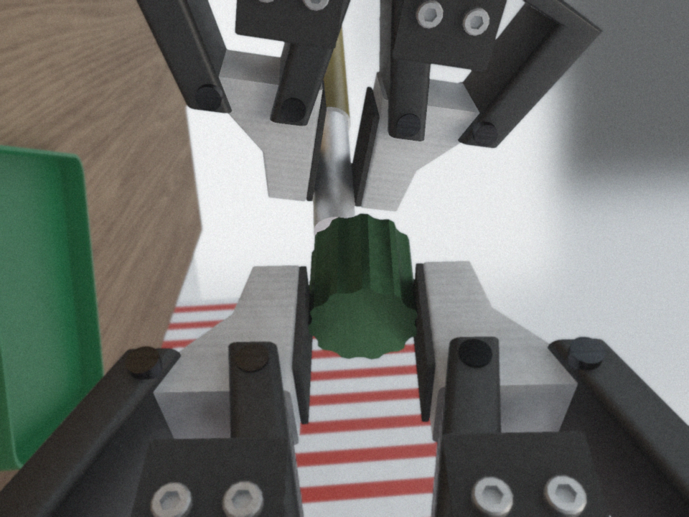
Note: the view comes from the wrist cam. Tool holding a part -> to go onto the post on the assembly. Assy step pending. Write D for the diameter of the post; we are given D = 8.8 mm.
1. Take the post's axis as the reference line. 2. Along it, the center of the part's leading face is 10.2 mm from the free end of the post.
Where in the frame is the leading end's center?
[361, 251]
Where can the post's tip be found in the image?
[335, 232]
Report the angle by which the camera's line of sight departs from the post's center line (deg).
47 deg
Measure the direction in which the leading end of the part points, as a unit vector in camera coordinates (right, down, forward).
[0.00, -0.70, 0.71]
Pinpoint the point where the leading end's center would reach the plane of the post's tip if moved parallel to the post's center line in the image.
[357, 211]
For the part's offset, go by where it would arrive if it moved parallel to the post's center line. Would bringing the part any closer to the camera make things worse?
Yes
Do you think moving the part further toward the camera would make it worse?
Yes
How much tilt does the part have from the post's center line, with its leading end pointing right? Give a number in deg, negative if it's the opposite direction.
+2
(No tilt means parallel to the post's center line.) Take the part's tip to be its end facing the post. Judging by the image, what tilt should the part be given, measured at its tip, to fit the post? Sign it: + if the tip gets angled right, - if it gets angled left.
-2°
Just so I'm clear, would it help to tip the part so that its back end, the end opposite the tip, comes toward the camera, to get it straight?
No
